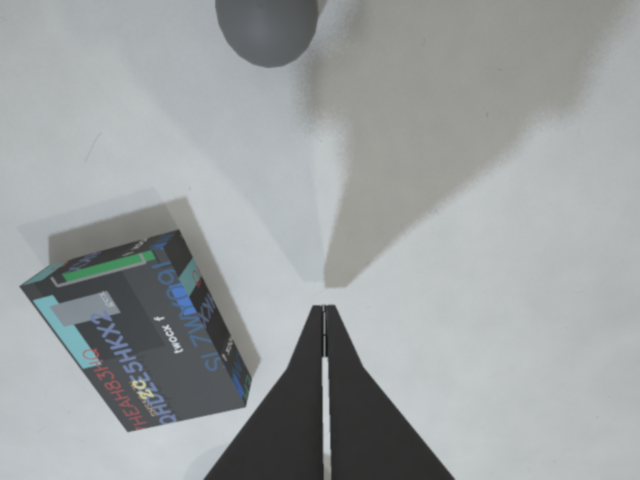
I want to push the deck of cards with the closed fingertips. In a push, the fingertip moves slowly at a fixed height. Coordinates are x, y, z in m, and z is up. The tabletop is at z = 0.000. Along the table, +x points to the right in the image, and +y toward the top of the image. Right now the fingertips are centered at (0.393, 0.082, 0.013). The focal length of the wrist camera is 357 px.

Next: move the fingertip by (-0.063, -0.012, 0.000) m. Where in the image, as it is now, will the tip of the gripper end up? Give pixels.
(180, 337)

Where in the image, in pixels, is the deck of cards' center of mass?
(151, 338)

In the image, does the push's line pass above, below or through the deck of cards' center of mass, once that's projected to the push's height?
Through it

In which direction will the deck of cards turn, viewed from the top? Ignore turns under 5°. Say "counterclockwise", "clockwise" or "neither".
neither
